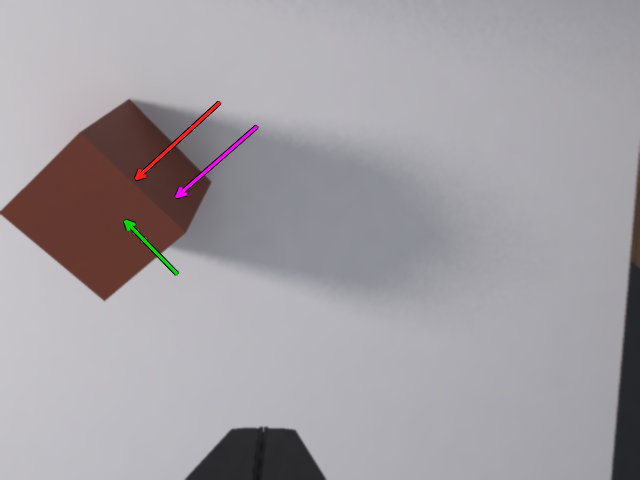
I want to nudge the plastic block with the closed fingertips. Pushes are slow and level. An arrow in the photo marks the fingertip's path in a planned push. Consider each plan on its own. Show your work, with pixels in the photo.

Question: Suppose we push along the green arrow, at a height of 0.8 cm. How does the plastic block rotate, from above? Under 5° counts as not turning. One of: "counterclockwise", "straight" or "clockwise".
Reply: Center of mass: (117, 195)
Path: (176, 273) to (125, 221)
Looking along the push, its line passes 2.2 cm left of the center of mass.
Pushing on the left turns it clockwise.
Answer: clockwise

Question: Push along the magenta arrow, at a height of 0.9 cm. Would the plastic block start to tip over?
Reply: Center of mass: (117, 195)
Path: (256, 127) to (177, 196)
The push is 0.9 cm up, and the edge of the base is 3.3 cm past the center of mass.
Tipping takes table friction over about 3.7, and most tables have less.
Answer: No
